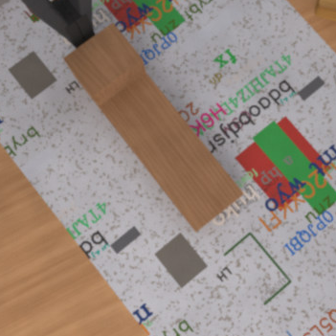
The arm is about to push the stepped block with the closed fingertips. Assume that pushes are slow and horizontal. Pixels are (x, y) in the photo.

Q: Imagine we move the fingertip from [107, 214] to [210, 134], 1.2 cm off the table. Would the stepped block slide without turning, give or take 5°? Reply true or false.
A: false
